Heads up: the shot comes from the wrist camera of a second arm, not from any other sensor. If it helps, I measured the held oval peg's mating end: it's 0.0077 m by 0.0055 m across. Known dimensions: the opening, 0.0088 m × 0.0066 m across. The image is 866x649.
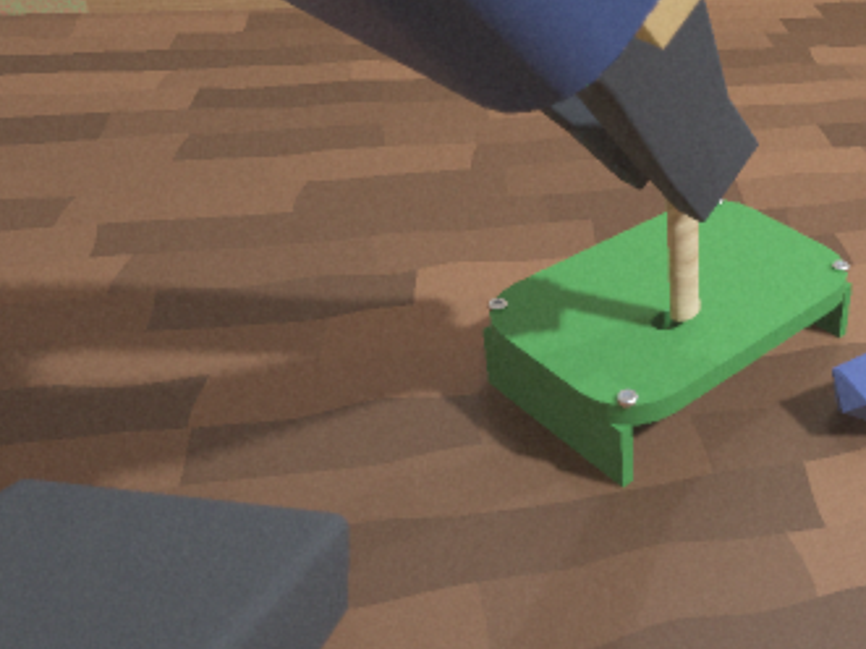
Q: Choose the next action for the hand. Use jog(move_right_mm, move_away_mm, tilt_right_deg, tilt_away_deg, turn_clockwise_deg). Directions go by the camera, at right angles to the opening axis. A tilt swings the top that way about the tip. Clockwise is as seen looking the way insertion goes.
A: jog(-3.9, 2.3, 2, 1, 0)
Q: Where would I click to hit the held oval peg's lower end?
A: [684, 312]
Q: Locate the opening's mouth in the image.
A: [668, 318]
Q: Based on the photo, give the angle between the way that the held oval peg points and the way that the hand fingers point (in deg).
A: 36
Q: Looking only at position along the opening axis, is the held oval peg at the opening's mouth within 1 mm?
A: No
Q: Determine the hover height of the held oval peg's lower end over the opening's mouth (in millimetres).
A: 3.5
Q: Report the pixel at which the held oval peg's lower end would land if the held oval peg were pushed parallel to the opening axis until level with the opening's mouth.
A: [684, 324]
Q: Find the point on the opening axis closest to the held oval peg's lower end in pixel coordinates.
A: [668, 307]
